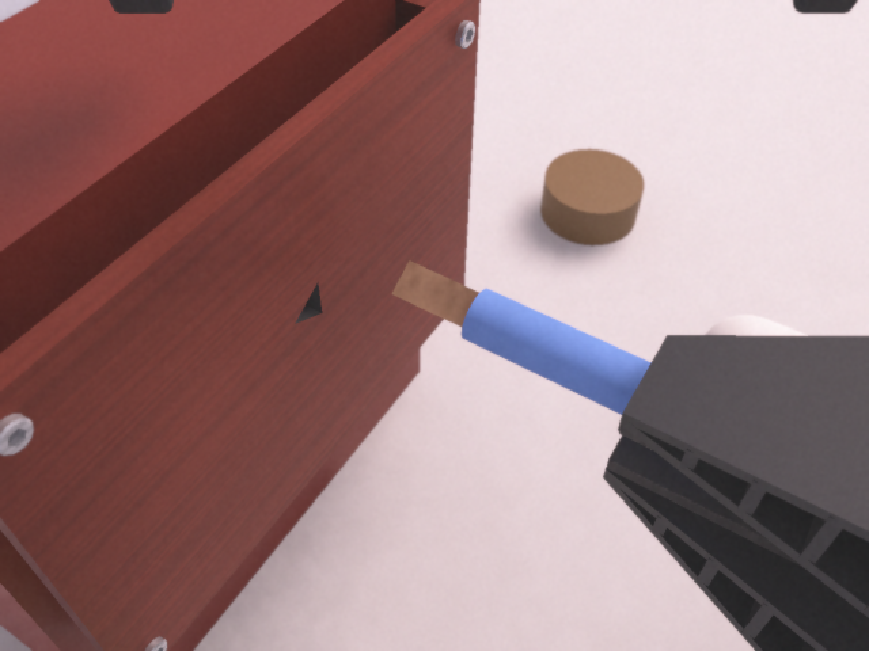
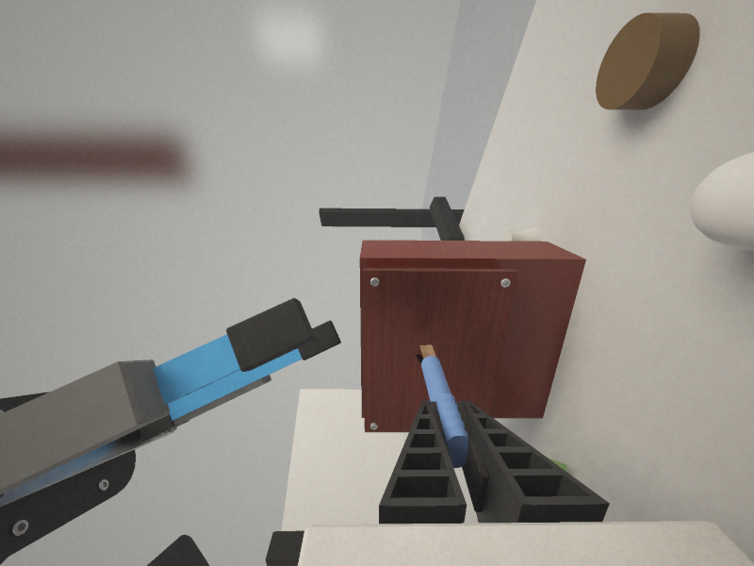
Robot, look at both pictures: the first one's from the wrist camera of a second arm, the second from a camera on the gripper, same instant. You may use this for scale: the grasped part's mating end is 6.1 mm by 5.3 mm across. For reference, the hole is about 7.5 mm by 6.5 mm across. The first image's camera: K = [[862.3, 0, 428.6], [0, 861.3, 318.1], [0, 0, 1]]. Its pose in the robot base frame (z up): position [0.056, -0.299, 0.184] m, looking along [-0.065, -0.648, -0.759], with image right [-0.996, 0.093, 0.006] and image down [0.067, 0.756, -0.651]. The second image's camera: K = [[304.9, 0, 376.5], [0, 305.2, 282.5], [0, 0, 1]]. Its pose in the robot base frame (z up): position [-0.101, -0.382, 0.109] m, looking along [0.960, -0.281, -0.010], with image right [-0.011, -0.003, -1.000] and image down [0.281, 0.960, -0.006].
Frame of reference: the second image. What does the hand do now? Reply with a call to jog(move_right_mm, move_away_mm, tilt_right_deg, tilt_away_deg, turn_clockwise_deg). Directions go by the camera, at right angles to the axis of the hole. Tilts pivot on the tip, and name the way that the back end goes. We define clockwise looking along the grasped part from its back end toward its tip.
jog(-3.3, 11.9, -1, 1, 1)
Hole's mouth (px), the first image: [311, 306]
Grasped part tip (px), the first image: [403, 280]
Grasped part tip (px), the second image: [425, 347]
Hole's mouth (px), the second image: [421, 358]
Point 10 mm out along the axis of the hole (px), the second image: [424, 370]
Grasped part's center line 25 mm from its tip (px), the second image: [435, 381]
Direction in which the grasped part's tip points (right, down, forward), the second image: [-0.02, -0.35, 0.94]
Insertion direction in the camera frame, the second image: [-0.01, -0.37, 0.93]
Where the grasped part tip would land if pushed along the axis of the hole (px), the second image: [423, 338]
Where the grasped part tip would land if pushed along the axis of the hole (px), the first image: [358, 258]
